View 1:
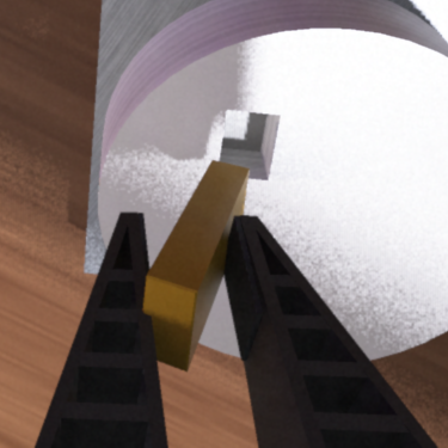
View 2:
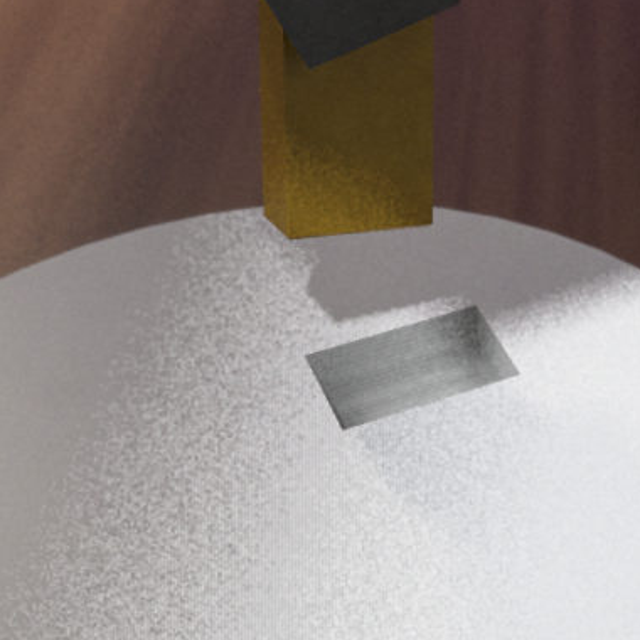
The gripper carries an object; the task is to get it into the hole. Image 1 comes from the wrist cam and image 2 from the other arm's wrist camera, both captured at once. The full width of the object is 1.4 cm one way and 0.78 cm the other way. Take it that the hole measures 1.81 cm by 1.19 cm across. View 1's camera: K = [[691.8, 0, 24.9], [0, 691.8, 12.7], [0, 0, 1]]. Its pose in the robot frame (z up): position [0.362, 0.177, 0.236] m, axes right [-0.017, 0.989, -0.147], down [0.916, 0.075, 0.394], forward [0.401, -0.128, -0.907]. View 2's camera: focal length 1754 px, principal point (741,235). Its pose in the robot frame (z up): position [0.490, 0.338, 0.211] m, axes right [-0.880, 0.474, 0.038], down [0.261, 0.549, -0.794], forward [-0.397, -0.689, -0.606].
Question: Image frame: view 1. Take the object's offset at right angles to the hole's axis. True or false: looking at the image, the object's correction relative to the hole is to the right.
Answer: True

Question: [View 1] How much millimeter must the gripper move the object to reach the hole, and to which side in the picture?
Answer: 6.6 mm to the right

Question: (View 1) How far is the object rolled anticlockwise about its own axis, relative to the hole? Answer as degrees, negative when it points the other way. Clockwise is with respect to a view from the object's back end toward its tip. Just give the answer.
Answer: 1

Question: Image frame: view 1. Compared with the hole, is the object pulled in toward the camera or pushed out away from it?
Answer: Pushed out

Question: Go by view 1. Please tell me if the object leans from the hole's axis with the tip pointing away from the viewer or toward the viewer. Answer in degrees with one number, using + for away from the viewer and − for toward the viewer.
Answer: 16

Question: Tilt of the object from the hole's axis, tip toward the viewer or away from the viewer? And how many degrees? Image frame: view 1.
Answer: Away, 16 degrees

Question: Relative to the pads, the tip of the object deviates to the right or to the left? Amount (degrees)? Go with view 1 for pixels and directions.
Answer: Right, 24 degrees

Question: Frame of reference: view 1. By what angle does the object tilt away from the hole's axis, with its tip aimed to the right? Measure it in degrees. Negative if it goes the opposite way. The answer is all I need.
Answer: 14

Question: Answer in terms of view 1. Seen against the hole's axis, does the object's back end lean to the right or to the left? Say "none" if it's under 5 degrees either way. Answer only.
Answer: Left

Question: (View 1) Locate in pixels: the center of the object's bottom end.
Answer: (227,193)

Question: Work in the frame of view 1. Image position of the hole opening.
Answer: (248,146)

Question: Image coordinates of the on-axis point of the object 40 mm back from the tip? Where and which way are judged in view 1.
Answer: (181,291)

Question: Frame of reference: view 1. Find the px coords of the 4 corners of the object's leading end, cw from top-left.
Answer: (212,159), (250,167), (241,228), (204,218)

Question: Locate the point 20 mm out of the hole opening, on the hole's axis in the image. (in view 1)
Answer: (262,201)

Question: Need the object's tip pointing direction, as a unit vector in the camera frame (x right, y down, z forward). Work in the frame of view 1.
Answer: [0.44, -0.17, 0.88]

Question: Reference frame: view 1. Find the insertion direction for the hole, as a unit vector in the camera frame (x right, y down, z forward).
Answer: [0.15, -0.39, 0.91]

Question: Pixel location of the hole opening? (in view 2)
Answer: (412,365)

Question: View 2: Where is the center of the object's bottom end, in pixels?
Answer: (348,223)

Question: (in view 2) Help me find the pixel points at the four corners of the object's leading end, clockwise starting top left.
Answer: (263,219), (404,206), (432,226), (287,241)

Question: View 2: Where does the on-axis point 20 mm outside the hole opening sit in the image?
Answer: (396,202)

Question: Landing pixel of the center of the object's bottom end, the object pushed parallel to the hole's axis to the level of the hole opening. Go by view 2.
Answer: (362,338)

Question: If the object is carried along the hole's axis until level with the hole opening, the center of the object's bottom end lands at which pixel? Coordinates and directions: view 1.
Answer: (219,154)
